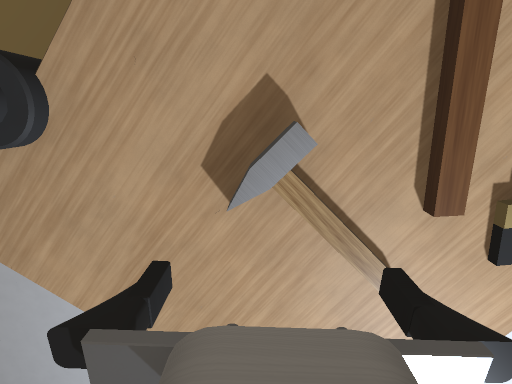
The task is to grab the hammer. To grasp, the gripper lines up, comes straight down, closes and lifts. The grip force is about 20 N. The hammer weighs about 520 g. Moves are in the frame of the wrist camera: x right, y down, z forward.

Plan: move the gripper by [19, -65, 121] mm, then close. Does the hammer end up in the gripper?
Yes
